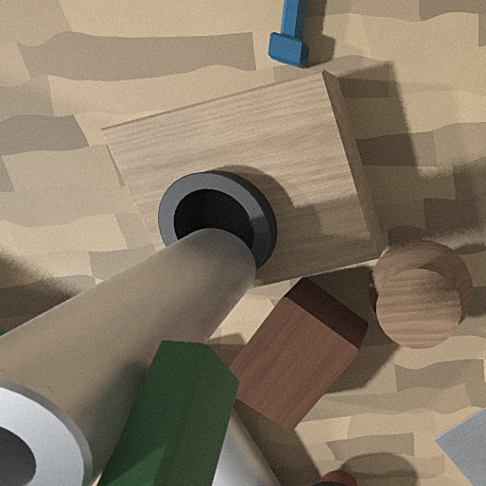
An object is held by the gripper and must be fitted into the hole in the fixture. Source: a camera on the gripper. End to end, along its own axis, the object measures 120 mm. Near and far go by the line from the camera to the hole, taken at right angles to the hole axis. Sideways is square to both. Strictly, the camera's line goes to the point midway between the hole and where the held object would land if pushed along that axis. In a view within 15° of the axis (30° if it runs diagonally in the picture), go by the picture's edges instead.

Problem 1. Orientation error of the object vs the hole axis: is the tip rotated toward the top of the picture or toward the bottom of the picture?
Up
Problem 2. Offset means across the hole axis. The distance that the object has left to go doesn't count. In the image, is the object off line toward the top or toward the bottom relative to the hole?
Toward the bottom
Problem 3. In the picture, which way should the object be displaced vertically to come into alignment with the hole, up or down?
Up
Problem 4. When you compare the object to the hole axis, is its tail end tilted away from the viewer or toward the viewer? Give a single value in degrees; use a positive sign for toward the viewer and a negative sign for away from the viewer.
7
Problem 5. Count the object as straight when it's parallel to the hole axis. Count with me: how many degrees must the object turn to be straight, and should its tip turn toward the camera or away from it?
7 degrees, toward the camera.
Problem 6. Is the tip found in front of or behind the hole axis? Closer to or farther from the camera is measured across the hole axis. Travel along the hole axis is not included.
Behind
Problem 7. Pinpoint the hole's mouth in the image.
[214, 229]
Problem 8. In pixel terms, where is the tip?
[216, 265]
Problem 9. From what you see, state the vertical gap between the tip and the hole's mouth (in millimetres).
2.0 mm
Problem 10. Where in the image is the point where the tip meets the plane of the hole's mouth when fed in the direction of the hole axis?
[218, 264]
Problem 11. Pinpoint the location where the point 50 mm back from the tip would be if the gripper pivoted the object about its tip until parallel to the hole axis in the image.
[140, 309]
